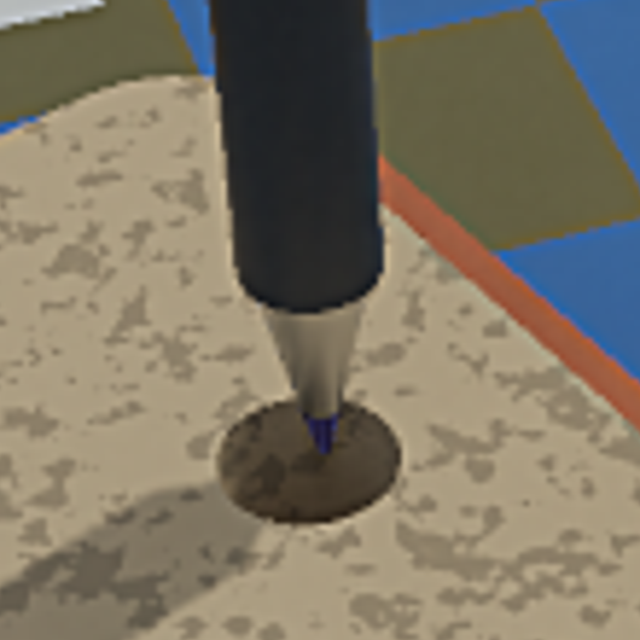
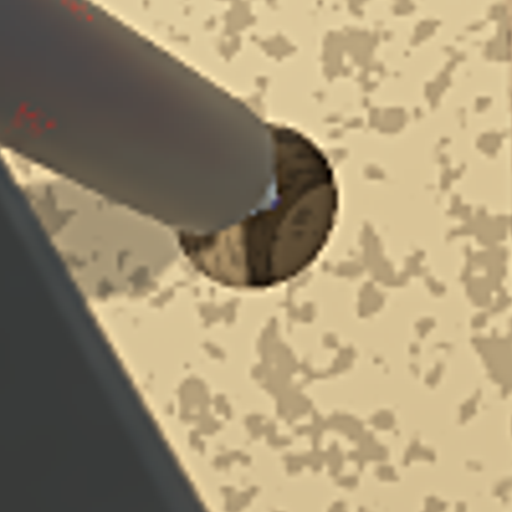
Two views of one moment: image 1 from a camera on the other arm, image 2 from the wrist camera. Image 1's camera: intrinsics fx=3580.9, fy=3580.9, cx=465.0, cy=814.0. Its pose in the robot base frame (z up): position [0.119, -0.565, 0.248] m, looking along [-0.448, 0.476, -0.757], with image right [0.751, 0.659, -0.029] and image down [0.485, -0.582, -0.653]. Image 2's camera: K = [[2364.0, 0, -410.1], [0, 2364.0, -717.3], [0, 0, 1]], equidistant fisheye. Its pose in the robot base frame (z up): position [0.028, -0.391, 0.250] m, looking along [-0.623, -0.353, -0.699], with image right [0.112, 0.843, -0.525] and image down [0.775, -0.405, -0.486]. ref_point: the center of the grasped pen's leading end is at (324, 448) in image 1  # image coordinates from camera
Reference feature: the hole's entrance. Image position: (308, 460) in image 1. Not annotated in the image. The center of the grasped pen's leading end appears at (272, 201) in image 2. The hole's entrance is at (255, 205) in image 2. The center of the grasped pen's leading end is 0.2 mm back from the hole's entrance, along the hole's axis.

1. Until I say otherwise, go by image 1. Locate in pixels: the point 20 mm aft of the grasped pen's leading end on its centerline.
(306, 230)

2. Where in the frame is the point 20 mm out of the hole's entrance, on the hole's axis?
(289, 243)

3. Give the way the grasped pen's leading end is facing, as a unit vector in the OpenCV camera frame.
[0.03, 0.65, 0.76]

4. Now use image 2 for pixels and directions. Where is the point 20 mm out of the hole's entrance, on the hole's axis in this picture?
(173, 162)

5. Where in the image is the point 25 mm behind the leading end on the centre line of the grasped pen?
(170, 144)

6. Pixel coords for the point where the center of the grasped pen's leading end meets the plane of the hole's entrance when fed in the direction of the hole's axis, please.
(273, 201)

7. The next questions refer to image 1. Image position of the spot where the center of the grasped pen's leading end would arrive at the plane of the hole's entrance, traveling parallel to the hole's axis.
(324, 449)

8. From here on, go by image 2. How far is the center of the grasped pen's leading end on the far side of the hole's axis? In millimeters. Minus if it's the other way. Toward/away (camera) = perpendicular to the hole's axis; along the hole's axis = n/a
-1.2

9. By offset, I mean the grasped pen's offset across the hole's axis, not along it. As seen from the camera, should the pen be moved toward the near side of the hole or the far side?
far

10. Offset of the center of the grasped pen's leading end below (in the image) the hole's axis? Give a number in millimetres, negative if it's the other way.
-0.9

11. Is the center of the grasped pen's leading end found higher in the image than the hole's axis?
yes

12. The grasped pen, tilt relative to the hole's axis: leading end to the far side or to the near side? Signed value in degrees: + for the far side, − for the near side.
0.1
